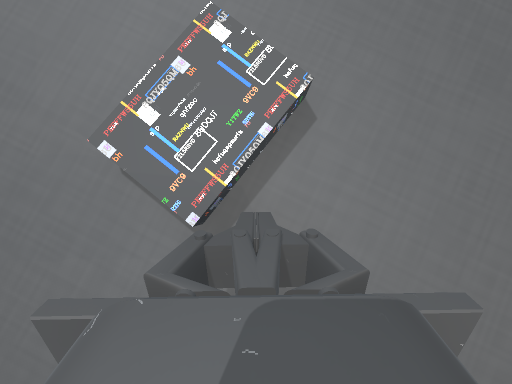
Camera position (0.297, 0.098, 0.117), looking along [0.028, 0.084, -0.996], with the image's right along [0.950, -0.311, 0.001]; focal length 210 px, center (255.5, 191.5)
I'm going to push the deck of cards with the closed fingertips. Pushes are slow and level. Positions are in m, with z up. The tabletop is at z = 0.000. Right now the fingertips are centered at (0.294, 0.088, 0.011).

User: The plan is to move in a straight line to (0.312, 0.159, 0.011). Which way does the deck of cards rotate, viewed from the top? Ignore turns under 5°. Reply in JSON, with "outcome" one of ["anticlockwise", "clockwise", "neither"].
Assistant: {"outcome": "anticlockwise"}

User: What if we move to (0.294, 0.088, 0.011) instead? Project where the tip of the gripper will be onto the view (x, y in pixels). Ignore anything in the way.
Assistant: (256, 230)
